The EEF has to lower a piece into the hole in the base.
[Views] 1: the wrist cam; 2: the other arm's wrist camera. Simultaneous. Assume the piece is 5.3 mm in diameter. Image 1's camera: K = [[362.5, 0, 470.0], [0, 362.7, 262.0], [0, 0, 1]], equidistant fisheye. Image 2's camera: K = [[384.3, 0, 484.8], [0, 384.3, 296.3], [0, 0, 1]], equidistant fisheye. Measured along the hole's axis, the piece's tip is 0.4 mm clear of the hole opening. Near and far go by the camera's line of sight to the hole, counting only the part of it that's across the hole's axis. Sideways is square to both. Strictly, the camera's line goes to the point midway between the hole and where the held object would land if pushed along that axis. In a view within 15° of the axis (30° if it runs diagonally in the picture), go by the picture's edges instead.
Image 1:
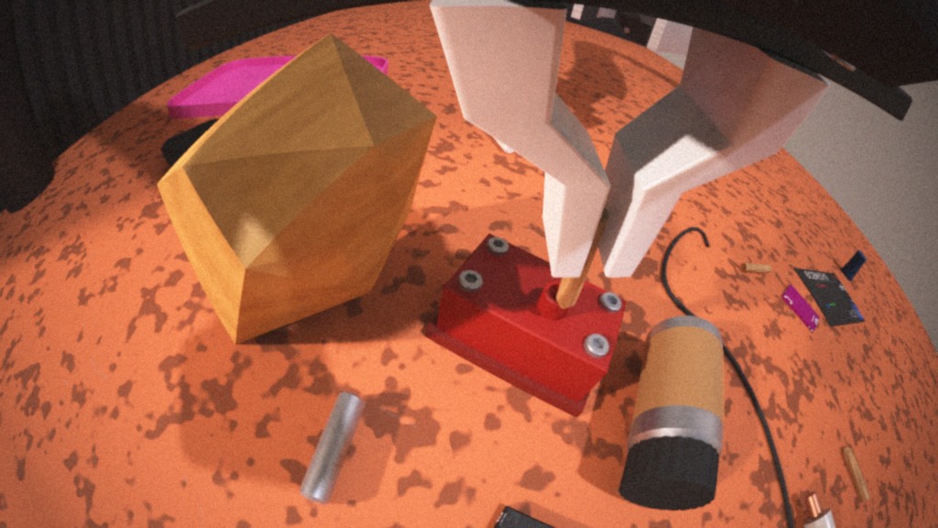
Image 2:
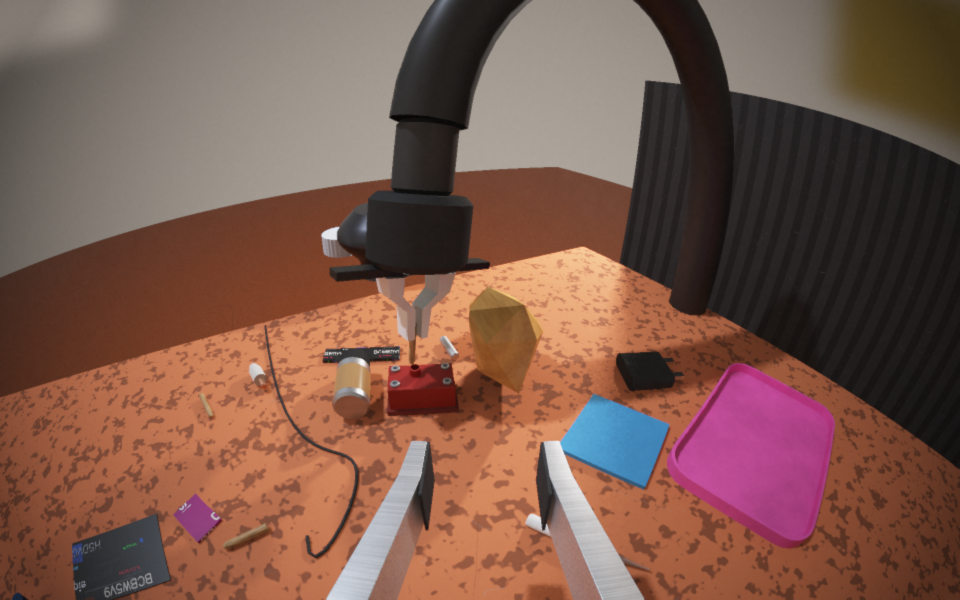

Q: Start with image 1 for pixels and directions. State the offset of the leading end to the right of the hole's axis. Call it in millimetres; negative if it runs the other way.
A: 2.5

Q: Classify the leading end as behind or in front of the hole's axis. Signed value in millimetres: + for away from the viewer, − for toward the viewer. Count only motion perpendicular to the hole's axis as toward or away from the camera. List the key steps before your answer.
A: Image 1: leading end at [564, 304], hole at [559, 292]
Image 2: leading end at [411, 363], hole at [414, 367]
Let g be the gap along the axis, d the offset away from image 1's camera, and s the offset to the right in image 1
s ≈ 2.5 mm
In image 1 it looks -2.3 mm out along the axis: 0.72 g + 0.69 d - 0.01 s = -2.3
In image 2 it looks 2.7 mm out along the axis: 0.78 g - 0.62 d + 0.05 s = 2.7
Solving: g = 0.4 mm, d = -3.7 mm
=> -3.7

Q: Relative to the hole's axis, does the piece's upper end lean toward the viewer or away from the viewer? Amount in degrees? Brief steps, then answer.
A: If it were straight, the piece would be seen about 45° from end-on
It's seen about 34° from end-on
Its upper end leans 45 - 34 = 11° toward the viewer, so its leading end points away from the viewer
=> 11° toward
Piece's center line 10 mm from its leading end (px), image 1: [572, 282]
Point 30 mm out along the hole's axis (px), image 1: [603, 202]
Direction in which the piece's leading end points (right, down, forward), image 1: [0.01, 0.62, 0.79]
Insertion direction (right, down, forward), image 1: [-0.16, 0.70, 0.70]
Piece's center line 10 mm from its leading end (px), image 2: [412, 352]
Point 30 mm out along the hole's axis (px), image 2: [412, 334]
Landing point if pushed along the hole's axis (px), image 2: [411, 364]
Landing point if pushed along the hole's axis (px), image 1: [563, 305]
